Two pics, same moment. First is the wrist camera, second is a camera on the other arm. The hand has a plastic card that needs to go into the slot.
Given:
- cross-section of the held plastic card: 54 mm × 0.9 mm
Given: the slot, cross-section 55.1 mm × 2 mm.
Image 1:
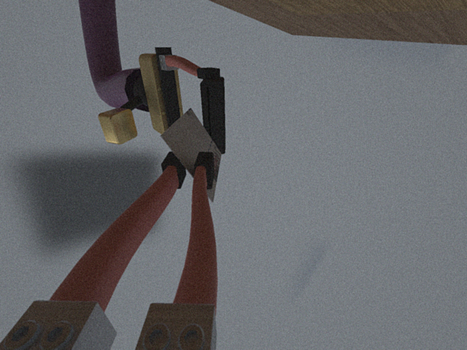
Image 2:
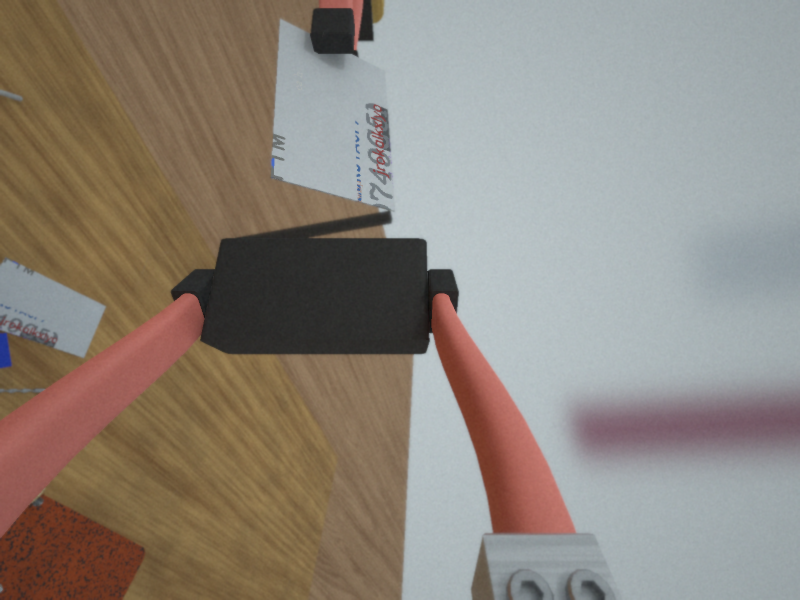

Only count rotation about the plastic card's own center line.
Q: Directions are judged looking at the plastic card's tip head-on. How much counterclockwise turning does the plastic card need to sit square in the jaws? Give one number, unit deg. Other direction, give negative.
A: +31
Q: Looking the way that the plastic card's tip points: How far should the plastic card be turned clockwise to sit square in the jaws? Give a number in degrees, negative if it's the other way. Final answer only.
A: +31
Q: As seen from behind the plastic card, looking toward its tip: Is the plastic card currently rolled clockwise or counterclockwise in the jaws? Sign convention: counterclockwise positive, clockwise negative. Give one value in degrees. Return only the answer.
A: +31
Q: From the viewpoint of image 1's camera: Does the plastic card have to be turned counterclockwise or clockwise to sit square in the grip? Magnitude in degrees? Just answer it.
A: Clockwise, 31°
